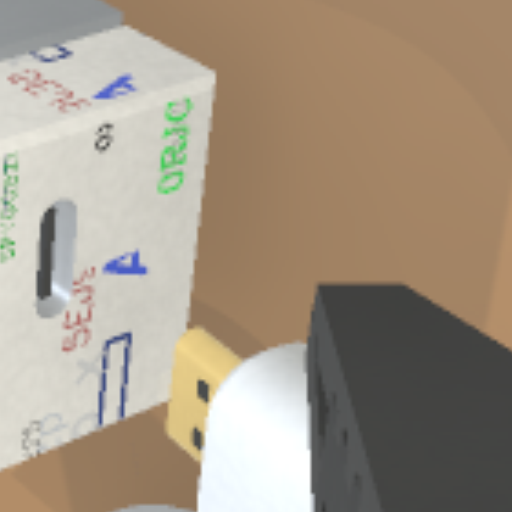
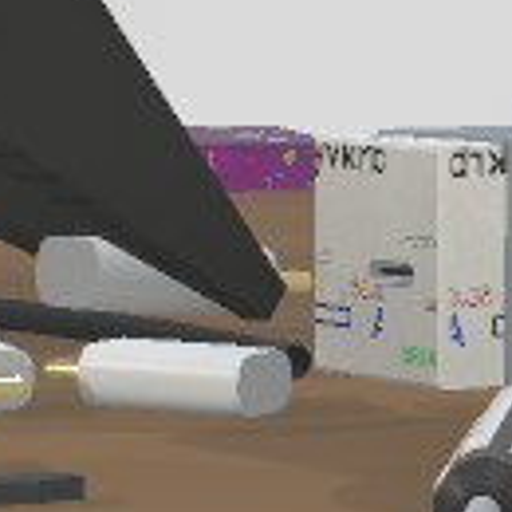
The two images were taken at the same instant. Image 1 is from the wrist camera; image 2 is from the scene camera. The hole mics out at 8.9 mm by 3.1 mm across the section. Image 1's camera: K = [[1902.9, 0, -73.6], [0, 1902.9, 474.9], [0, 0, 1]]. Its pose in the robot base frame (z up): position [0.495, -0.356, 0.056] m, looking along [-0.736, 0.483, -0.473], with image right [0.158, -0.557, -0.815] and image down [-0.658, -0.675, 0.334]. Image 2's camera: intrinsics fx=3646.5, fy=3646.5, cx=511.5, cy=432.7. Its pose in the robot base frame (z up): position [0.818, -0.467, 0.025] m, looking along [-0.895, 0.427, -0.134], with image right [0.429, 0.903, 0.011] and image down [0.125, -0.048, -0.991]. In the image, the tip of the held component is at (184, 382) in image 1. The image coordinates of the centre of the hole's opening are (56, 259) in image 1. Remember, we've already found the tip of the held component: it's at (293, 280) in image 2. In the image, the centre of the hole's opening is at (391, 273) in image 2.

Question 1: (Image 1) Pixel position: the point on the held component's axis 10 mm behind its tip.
(286, 466)

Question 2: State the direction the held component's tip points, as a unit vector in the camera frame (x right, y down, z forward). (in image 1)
[-0.51, -0.53, 0.68]

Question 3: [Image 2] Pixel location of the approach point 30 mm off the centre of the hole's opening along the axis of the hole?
(186, 286)

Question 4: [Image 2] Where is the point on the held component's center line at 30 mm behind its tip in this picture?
(80, 272)

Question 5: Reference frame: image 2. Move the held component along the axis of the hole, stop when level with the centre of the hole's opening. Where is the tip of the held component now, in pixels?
(376, 275)

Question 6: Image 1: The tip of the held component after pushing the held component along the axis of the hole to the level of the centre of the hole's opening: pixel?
(59, 295)

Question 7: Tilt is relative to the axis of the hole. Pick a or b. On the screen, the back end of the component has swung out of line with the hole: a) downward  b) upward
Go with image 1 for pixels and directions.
a

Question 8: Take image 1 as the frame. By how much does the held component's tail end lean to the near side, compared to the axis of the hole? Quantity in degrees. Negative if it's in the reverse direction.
3

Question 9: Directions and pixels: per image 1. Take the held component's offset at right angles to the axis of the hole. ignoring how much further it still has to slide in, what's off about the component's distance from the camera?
it's too far

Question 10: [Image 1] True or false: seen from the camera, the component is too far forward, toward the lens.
False

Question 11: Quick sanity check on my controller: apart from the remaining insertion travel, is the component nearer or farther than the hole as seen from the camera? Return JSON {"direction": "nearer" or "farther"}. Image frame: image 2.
{"direction": "farther"}

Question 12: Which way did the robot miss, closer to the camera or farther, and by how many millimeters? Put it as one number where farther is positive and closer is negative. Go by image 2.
+2.9 mm
